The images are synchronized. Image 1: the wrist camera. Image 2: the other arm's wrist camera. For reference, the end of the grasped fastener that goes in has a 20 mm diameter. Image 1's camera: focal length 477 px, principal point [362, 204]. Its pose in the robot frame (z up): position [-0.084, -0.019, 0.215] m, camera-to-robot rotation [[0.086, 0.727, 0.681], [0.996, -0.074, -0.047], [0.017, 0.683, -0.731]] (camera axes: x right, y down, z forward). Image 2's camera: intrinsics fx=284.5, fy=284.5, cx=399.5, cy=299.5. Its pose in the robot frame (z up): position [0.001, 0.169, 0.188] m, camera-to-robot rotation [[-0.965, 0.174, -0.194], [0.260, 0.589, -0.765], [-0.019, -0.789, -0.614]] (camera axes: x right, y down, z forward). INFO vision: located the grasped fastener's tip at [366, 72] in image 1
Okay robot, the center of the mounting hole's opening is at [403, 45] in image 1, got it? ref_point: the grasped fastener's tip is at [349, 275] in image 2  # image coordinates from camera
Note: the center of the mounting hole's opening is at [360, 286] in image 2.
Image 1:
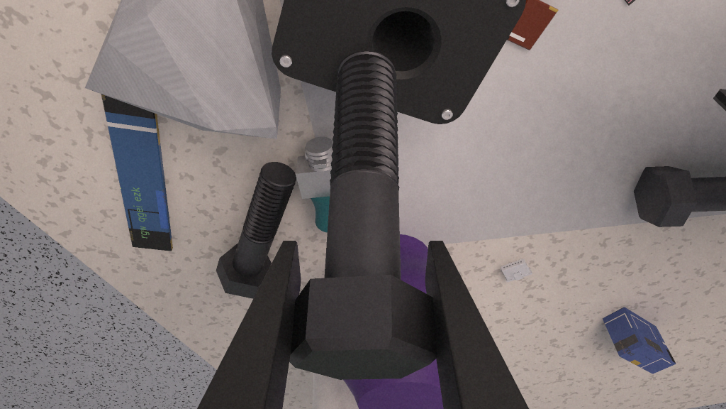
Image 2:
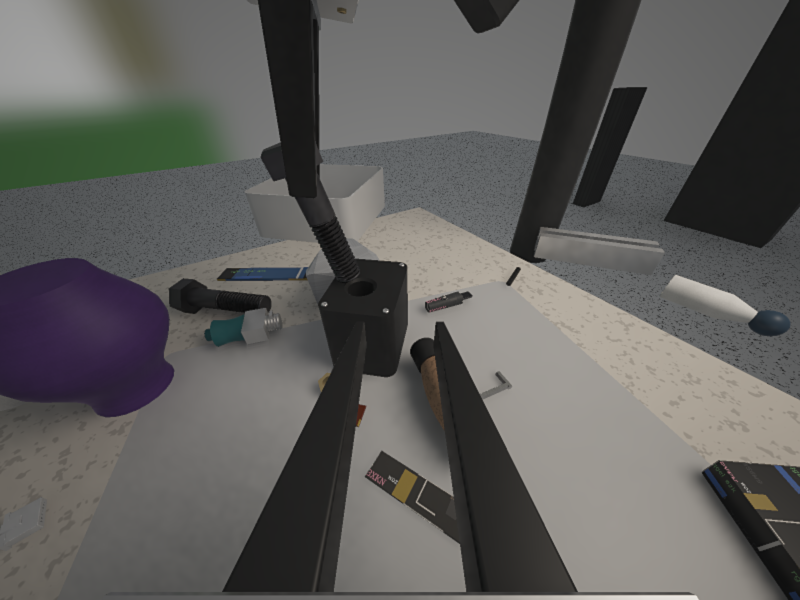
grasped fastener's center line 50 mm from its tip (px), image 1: [364, 197]
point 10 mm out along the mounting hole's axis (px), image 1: [406, 59]
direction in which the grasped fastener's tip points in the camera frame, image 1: [0.02, -0.85, 0.53]
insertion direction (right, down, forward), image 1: [-0.02, -0.68, 0.73]
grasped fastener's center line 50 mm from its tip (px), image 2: [320, 216]
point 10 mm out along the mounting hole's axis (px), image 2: [359, 275]
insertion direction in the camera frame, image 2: [0.02, 0.79, 0.61]
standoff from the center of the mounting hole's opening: 3.1 mm
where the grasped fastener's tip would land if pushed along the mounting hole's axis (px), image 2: [349, 278]
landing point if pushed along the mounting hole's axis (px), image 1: [366, 67]
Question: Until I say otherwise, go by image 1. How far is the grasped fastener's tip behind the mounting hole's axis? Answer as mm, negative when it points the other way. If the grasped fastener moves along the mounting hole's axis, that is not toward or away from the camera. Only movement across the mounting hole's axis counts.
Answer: 6.2
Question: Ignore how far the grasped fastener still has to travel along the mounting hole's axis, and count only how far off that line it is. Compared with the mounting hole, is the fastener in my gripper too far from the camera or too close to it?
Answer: It's too far from the camera.
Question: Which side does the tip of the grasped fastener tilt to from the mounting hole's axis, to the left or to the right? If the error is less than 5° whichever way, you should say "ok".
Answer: ok
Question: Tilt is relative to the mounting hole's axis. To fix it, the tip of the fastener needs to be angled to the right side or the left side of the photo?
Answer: It needs to be angled to the left side.
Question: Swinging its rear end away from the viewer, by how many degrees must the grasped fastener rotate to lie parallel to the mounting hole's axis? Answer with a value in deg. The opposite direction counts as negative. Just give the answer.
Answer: -15
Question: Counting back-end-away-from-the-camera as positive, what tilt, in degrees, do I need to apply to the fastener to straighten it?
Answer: -15 degrees
